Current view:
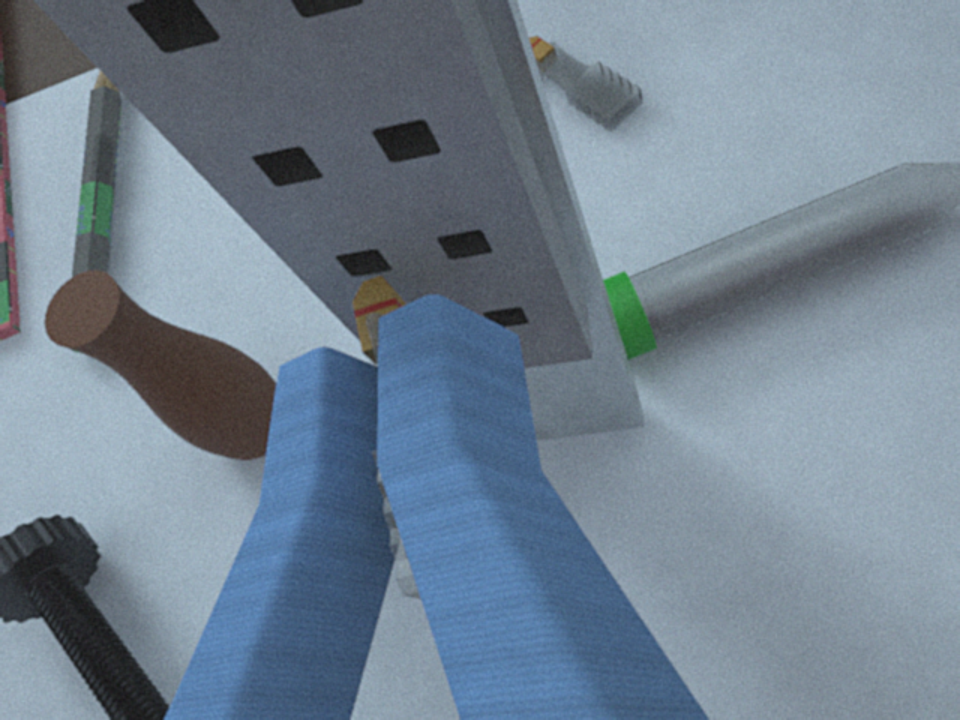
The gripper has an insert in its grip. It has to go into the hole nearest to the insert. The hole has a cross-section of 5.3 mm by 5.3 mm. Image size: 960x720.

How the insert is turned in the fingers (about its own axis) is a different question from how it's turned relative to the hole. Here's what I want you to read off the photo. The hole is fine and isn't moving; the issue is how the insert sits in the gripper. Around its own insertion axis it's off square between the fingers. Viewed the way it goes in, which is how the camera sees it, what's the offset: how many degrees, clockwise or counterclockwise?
27 degrees clockwise
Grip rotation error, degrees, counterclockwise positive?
-27°
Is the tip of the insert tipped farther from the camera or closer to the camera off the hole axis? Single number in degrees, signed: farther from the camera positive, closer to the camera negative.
-1
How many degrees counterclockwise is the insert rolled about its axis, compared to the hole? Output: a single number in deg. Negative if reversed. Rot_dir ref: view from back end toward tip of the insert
-2
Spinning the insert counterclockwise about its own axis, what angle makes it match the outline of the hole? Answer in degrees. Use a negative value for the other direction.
2
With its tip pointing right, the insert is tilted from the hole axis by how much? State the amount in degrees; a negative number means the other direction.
-11
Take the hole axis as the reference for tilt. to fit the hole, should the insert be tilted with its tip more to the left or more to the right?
right
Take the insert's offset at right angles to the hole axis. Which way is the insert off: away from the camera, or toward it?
away
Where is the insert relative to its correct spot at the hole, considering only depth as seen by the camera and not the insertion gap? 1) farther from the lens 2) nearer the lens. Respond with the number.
1
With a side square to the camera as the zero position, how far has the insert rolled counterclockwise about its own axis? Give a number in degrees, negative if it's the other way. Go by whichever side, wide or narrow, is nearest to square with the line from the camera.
14
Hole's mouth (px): [364, 263]
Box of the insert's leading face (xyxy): [361, 275, 388, 289]
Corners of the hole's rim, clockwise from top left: [333, 255], [377, 247], [393, 270], [351, 277]
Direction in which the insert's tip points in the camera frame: [-0.22, -0.90, 0.36]
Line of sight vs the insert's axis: 63 degrees
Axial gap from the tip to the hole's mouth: 2 mm
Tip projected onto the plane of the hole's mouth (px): [375, 271]
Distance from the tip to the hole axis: 2 mm
